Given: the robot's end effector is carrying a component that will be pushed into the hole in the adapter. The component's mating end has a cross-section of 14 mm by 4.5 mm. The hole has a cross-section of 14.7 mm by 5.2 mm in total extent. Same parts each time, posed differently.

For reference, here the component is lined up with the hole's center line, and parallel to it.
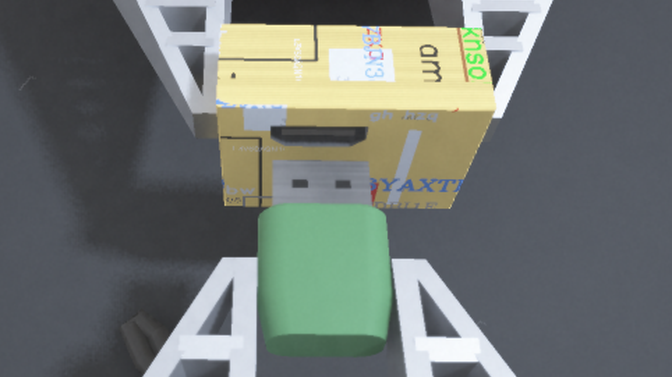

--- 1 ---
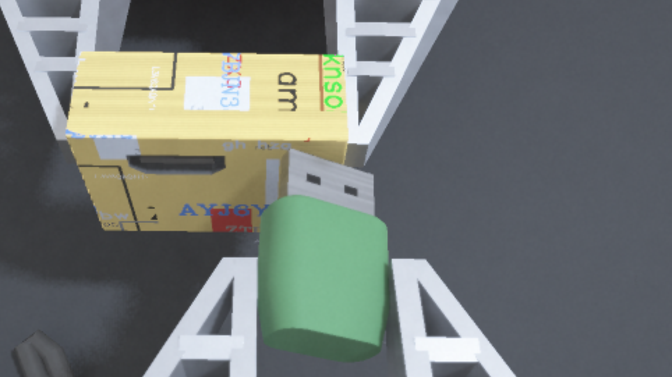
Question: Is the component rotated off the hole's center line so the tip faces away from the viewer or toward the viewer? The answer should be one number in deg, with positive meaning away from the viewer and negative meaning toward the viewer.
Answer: 0
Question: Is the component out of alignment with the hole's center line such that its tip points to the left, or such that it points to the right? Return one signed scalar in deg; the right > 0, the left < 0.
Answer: 2
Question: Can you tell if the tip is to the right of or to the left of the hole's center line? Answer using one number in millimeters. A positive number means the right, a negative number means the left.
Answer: 22.2
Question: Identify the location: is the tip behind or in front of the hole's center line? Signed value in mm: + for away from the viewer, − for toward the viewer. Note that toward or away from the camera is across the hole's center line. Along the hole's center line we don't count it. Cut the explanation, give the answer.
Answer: -2.5
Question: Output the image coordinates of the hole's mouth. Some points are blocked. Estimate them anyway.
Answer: x=177, y=165
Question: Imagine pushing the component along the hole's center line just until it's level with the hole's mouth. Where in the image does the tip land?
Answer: x=324, y=159

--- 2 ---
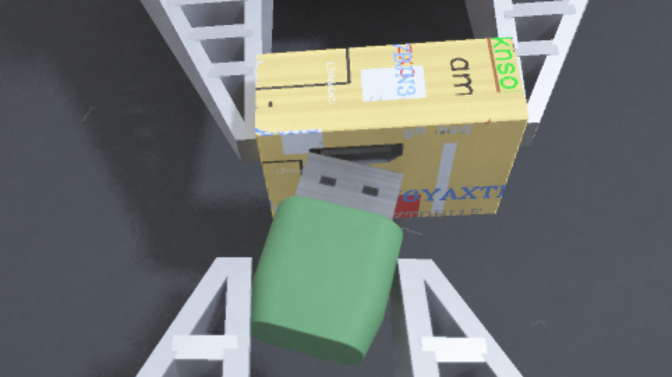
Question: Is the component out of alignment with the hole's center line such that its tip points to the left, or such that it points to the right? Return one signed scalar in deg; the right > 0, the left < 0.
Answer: 16
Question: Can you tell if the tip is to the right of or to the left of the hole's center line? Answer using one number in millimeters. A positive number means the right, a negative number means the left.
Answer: -0.3
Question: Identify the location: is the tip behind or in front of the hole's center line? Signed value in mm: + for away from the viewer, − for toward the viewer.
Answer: -5.4
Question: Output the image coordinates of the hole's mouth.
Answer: x=356, y=155
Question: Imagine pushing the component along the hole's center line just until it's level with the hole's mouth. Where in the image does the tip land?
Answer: x=352, y=135

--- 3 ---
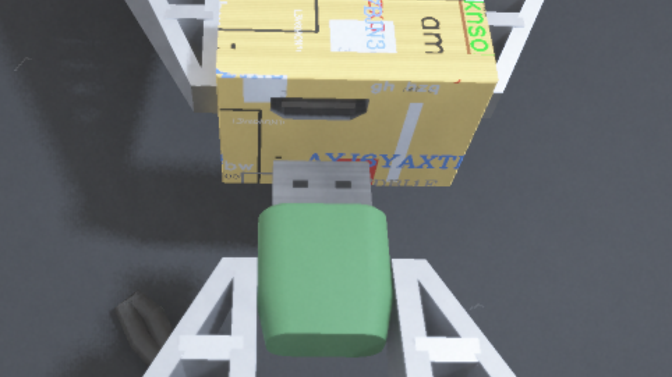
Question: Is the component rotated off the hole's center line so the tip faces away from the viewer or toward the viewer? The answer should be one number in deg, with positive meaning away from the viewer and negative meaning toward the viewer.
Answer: 1
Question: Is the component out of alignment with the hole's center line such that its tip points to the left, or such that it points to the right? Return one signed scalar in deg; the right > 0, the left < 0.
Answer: 0
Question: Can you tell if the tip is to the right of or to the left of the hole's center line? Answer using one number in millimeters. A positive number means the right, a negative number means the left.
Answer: -0.1
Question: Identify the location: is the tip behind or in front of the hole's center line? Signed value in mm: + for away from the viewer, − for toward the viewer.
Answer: 3.1
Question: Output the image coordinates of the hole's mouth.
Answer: x=318, y=109
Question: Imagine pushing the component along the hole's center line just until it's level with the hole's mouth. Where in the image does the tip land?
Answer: x=318, y=121

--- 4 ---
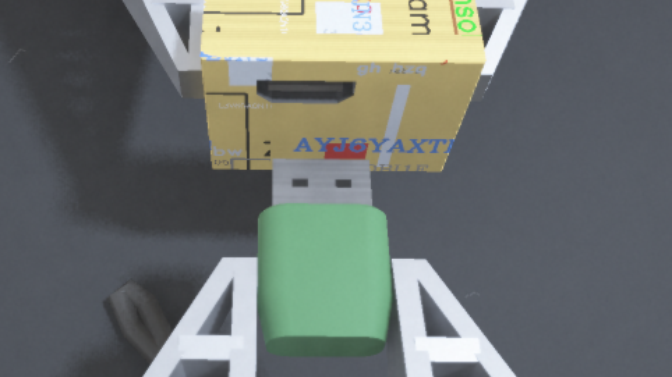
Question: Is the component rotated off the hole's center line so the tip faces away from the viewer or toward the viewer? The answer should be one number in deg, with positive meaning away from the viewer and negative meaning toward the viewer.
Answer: -2
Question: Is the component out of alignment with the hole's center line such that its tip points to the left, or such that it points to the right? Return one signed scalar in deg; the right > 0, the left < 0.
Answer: 0
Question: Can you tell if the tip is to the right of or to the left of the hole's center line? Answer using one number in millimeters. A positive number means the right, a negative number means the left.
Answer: 1.8
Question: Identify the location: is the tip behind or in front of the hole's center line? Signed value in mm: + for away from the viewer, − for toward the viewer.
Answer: 4.4
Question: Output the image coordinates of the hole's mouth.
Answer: x=305, y=92
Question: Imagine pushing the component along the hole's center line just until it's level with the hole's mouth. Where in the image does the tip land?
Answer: x=317, y=110

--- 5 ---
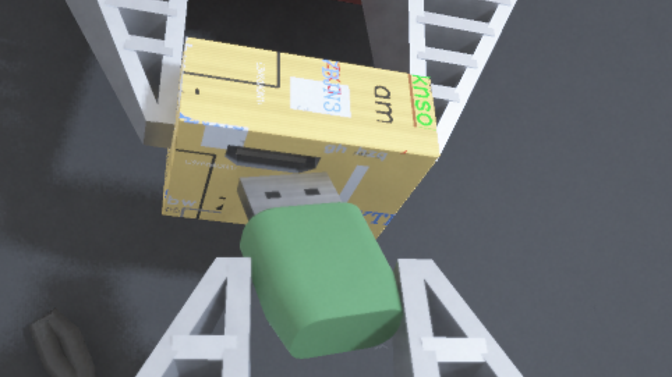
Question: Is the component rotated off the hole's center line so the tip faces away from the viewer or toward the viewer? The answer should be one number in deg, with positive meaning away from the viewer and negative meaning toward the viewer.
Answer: 11
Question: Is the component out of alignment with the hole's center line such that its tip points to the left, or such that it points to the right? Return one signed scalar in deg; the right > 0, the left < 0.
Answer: -18
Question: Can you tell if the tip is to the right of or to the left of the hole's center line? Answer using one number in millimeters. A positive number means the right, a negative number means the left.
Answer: 1.4
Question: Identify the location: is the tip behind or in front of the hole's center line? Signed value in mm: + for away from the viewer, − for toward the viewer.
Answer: -1.1
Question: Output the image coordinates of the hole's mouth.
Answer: x=271, y=160
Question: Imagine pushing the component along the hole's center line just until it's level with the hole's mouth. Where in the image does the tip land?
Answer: x=280, y=156
